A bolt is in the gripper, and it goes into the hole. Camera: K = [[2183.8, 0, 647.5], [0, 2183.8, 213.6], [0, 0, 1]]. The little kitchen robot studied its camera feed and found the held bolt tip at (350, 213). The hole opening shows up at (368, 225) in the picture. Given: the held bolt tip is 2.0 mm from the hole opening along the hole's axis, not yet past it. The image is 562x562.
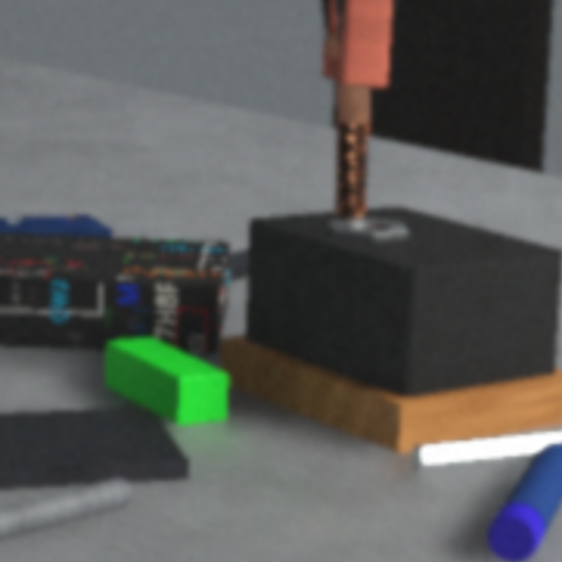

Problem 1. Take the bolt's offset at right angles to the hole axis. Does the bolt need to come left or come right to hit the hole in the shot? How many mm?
Right, 6 mm
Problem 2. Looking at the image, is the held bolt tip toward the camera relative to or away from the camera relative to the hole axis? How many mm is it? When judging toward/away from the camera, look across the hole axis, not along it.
Can't tell exactly from this view: somewhere between 8 mm toward and 14 mm away. A closer look or another angle would help.
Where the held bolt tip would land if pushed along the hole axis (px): (349, 220)
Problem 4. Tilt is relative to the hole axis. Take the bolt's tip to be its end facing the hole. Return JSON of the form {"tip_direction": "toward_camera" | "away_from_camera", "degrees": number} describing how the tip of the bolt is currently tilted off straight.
{"tip_direction": "away_from_camera", "degrees": 10.0}
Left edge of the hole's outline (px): (350, 224)
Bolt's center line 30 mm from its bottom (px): (352, 119)
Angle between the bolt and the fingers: 14.0 degrees
